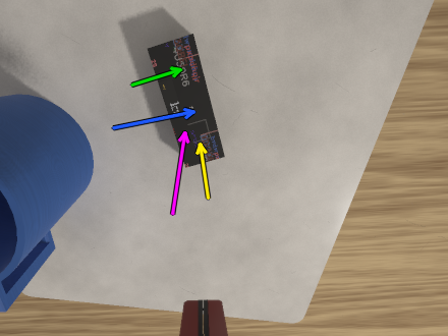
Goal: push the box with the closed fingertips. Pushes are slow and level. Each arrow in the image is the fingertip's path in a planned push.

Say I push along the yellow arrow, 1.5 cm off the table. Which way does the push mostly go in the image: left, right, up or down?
up

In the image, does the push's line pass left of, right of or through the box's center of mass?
Through it

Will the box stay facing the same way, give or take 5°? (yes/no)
yes
